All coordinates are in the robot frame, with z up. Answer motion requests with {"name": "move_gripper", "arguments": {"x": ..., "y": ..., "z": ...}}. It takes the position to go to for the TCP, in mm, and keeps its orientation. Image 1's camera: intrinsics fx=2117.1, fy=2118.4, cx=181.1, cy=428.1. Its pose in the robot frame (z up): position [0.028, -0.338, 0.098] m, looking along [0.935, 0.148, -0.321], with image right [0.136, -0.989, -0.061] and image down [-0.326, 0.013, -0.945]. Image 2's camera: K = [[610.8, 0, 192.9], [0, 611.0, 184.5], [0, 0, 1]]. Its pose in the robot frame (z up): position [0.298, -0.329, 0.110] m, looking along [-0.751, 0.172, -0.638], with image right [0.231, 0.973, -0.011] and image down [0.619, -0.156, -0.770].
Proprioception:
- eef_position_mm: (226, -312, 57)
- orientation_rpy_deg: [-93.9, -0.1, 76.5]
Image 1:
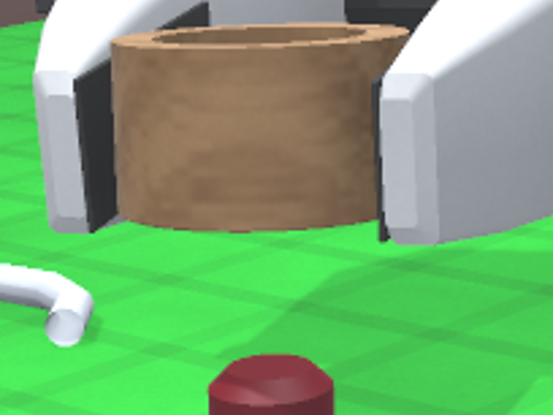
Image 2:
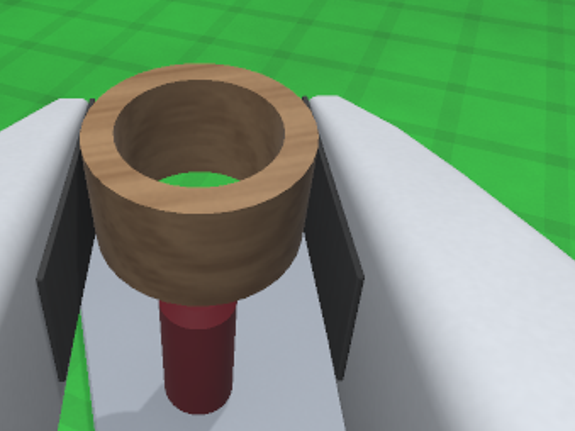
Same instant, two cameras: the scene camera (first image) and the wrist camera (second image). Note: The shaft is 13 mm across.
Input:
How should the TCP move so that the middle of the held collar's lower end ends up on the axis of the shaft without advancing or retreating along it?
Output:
{"name": "move_gripper", "arguments": {"x": 225, "y": -312, "z": 57}}
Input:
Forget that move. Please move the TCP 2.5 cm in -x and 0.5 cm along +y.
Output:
{"name": "move_gripper", "arguments": {"x": 201, "y": -307, "z": 57}}
